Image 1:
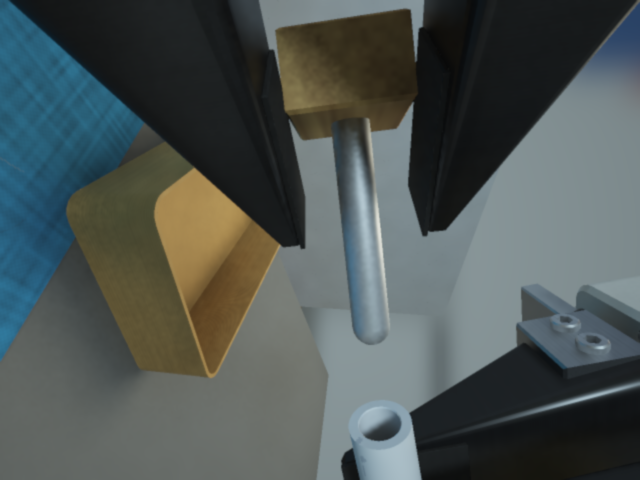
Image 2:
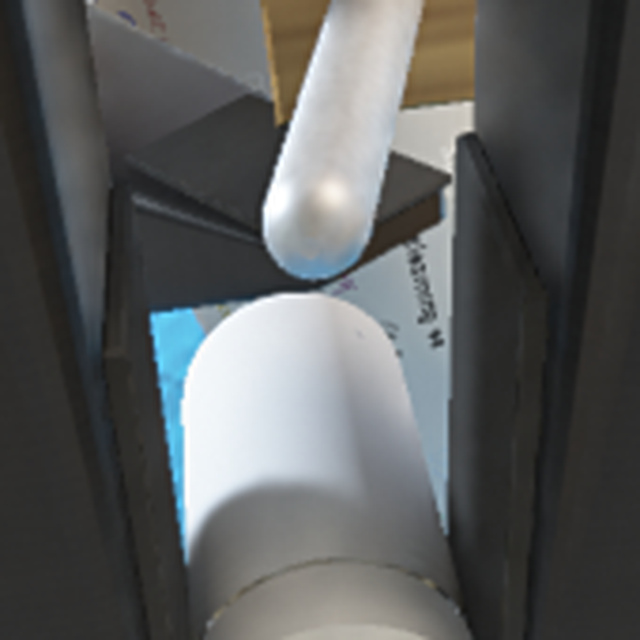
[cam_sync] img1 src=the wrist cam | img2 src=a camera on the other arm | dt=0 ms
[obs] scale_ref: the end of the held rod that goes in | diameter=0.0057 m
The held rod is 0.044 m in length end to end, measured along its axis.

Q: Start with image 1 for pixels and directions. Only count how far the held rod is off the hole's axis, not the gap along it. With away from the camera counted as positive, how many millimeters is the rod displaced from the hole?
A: 1.9 mm
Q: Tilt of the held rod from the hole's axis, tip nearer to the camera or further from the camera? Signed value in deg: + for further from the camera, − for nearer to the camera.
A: -13
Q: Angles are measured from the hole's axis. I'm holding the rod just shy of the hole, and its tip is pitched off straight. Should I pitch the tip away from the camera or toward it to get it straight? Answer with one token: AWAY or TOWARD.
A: AWAY
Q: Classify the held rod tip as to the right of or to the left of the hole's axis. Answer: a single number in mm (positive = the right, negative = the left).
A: 1.3
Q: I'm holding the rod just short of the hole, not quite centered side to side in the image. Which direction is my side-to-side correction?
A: Leftward.
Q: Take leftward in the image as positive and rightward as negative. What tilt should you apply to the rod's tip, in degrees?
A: -5°
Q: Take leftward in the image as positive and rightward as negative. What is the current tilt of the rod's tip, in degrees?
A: 5°
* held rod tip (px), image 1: x=372, y=343
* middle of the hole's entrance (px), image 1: x=379, y=423
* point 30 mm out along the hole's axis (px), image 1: x=344, y=243
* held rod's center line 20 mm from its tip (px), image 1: x=359, y=211
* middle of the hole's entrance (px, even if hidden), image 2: x=292, y=402
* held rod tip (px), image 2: x=309, y=248
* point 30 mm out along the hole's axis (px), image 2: x=259, y=162
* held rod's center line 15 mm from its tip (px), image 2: x=347, y=111
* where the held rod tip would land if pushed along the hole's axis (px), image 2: x=331, y=367
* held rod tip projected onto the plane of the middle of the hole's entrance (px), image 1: x=386, y=412
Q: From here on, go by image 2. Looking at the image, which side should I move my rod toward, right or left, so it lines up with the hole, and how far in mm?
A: Left, 1.9 mm
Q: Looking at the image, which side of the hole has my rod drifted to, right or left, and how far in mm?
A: Right, 1.9 mm
